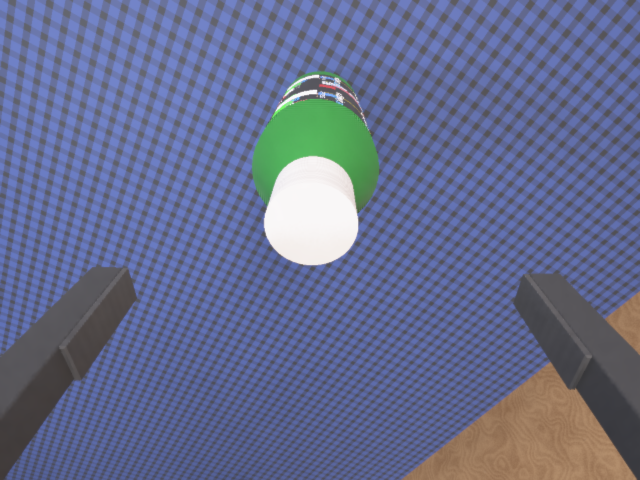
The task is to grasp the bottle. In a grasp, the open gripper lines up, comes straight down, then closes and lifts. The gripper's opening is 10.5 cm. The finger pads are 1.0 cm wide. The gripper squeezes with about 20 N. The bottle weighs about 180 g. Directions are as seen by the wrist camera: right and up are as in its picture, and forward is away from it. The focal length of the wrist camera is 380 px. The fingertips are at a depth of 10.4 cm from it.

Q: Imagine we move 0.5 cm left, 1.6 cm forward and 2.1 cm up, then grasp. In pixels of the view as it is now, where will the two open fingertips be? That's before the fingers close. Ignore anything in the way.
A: [141, 210] and [473, 214]

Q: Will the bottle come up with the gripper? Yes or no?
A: Yes

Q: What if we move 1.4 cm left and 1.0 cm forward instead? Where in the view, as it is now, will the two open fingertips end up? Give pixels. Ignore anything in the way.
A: [103, 279] and [453, 284]

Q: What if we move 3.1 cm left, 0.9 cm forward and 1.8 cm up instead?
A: [42, 219] and [396, 223]

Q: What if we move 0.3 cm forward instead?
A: [138, 281] and [512, 287]
